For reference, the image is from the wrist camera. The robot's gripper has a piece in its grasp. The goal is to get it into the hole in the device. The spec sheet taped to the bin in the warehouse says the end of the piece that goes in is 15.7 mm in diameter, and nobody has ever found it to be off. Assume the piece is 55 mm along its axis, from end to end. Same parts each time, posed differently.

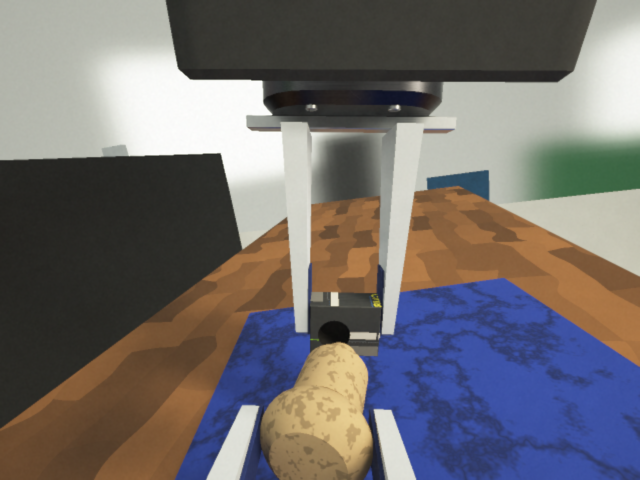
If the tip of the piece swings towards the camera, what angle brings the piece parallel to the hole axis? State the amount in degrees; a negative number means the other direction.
0
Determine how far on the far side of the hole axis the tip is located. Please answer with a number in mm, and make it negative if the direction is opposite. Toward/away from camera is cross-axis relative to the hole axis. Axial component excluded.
+3.2
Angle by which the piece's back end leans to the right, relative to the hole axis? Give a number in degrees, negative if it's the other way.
-13

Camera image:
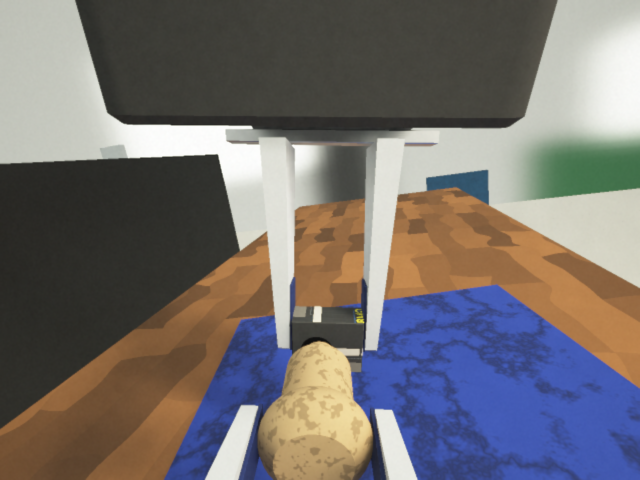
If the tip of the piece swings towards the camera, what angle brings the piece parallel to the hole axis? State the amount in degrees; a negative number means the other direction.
0
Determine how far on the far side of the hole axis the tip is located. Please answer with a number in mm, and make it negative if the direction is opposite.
-3.1
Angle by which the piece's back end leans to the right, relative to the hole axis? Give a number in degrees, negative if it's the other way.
0
